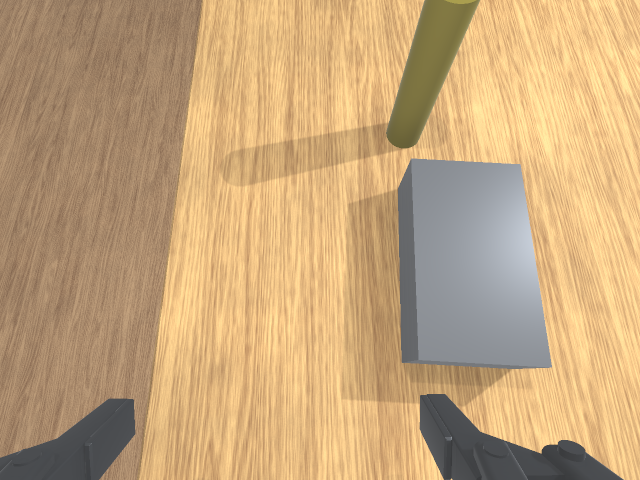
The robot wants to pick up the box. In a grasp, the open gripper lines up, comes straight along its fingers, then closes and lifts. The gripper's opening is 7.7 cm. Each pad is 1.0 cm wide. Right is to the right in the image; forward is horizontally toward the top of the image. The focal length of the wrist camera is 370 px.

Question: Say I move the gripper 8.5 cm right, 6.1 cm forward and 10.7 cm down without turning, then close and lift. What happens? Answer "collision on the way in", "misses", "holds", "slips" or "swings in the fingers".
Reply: collision on the way in

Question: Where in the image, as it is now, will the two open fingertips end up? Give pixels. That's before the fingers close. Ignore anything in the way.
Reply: [376, 285] and [503, 284]

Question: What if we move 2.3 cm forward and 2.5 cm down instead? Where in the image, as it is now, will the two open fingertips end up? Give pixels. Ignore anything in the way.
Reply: [178, 337] and [394, 335]

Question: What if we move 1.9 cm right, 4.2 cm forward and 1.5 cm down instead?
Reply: [230, 277] and [450, 275]

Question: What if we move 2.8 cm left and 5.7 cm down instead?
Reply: [129, 402] and [316, 399]
